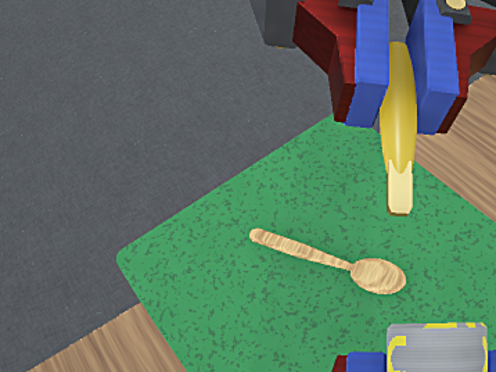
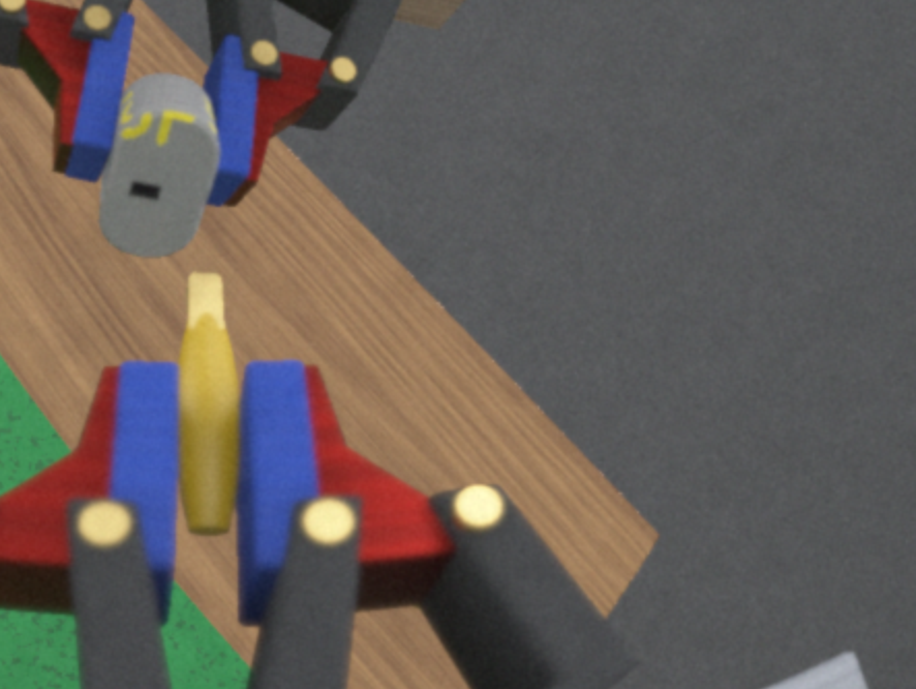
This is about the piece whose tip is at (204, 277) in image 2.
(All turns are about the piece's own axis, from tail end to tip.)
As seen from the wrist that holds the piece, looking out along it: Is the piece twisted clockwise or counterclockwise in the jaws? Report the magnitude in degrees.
Clockwise, 3°
